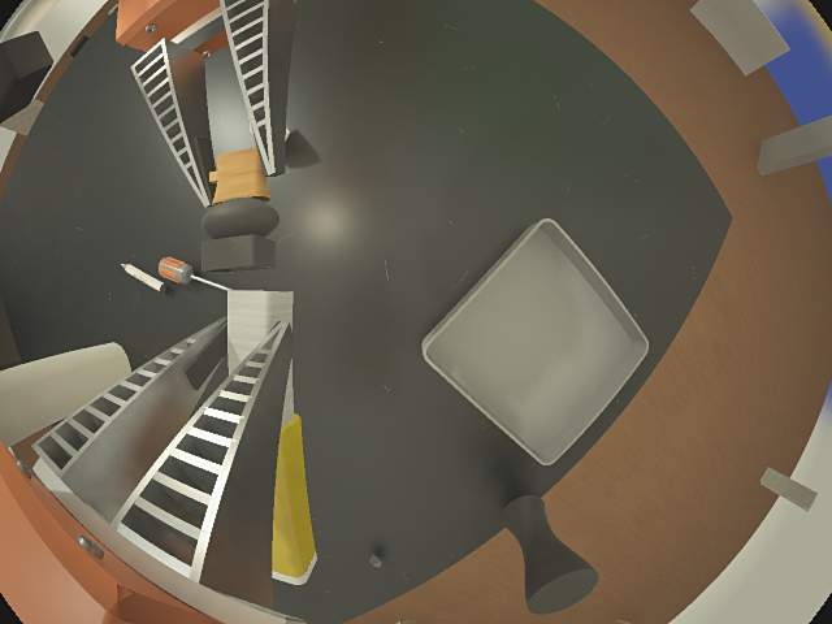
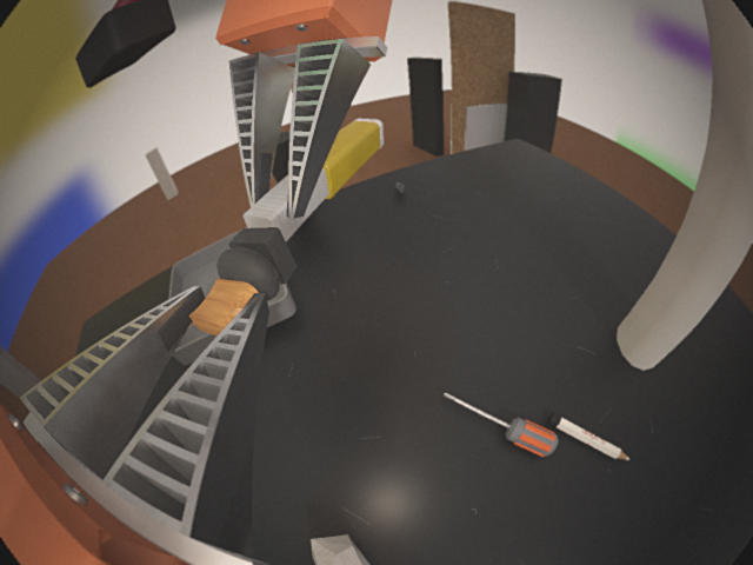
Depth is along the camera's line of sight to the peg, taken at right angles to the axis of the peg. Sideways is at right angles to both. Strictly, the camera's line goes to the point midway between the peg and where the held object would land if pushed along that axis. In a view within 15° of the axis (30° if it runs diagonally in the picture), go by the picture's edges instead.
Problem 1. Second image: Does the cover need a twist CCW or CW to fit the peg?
It needs a 10° twist CW.
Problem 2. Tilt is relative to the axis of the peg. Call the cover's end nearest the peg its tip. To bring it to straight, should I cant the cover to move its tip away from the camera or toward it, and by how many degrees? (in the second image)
Tip toward the camera, 6°
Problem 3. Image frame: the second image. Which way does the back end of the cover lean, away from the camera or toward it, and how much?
Toward the camera, 6 degrees.
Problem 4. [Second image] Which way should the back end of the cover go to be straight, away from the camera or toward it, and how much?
Away from the camera, 6 degrees.
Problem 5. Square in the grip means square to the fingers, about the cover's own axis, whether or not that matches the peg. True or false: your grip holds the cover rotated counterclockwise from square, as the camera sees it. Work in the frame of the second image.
True
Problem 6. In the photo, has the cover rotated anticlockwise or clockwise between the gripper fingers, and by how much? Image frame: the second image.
It has rotated 11° anticlockwise between the fingers.
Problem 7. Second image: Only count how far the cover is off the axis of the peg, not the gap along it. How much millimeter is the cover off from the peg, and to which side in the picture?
8.1 mm to the right
